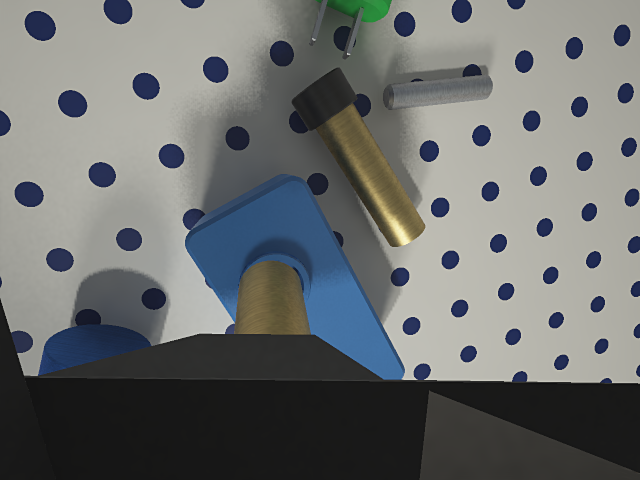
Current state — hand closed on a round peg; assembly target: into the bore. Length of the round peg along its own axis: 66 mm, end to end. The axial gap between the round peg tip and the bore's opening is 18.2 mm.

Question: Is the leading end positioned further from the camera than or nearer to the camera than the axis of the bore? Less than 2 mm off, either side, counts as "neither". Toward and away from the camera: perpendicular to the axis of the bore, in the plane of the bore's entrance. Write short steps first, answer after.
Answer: Leading end at (270, 288), bore at (275, 288)
Gap along the axis ≈ 18.2 mm
Pushed straight in, it lands at (266, 269)
Its miss has a component of 20.7 px nearer to the camera
Scale that way ≈ 3.09 px/mm
Offset = 20.7 / 3.09 = 6.7 mm
Answer: nearer
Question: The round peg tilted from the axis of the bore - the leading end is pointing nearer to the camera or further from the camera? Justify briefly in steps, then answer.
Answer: Leading end at (270, 288)
10 mm back along its center line: (271, 310)
If it were straight, that would be at (272, 302)
The difference has a component of 7.9 px further from the camera
At about 4.02 px/mm, that's 7.9 / 4.02 = 2.0 mm
Its back end leans asin(2.0 / 10) = 12° that way, so its leading end points nearer to the camera
Answer: nearer
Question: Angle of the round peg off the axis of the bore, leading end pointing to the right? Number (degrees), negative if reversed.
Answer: +4
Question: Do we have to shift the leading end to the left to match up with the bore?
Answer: no
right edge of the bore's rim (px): (303, 281)
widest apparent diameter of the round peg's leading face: 62 px
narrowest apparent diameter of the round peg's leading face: 53 px
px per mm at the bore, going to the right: 3.2
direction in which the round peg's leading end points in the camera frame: [-0.16, -0.39, 0.91]
